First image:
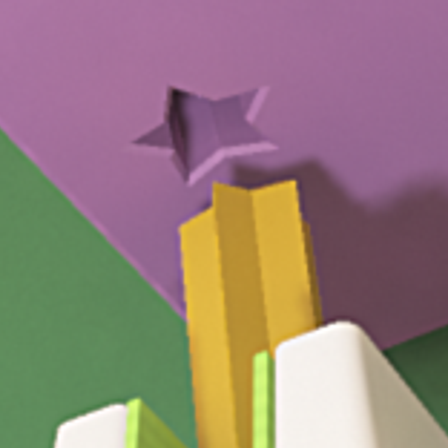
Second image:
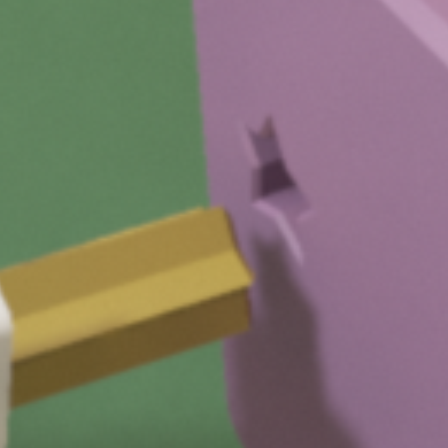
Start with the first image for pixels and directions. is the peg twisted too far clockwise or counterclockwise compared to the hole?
counterclockwise
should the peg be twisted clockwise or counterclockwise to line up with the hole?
clockwise
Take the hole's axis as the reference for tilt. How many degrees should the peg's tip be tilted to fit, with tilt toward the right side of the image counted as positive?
-6°
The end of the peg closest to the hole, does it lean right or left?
It leans right.
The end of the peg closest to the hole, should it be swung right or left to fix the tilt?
It should be swung left.
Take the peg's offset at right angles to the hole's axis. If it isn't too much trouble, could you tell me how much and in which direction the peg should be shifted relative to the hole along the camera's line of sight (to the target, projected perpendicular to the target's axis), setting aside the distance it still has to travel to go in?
5.8 mm toward the camera
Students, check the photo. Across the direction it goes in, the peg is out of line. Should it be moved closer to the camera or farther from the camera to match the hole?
Closer
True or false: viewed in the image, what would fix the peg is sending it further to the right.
False
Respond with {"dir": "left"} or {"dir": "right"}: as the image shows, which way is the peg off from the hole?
{"dir": "right"}
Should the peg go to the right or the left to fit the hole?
It should go to the left.
